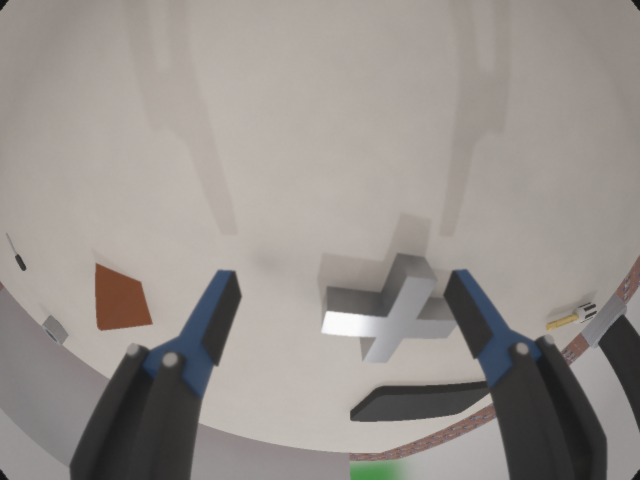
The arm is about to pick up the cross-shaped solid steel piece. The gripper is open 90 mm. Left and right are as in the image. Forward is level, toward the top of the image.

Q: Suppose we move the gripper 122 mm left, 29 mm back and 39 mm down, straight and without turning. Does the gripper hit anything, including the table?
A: Yes.

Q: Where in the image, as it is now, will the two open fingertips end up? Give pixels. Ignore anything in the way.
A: [122, 269] and [217, 276]
